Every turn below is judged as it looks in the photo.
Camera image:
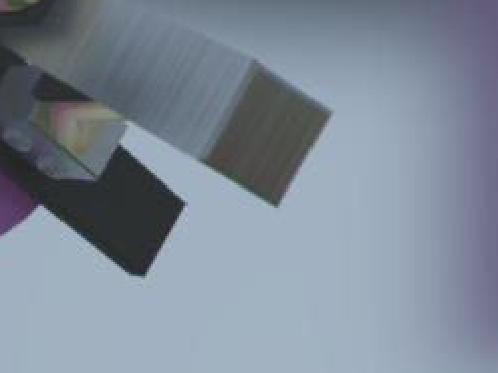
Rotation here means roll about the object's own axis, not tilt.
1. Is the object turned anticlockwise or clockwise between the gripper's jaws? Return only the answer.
anticlockwise
